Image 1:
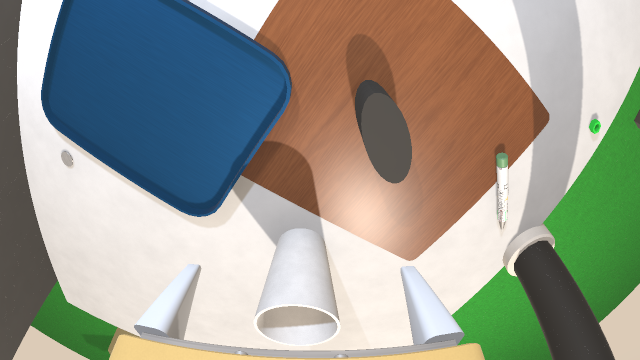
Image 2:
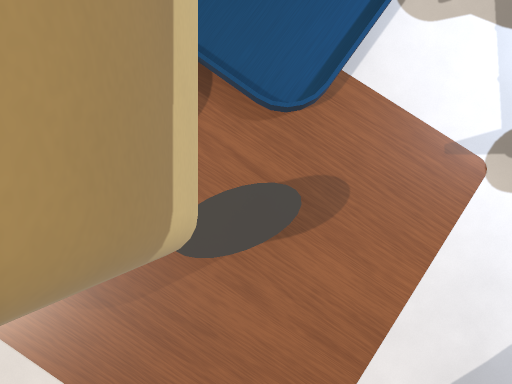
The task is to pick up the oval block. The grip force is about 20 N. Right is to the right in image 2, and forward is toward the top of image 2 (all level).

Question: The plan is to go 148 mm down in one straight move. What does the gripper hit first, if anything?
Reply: The oval block
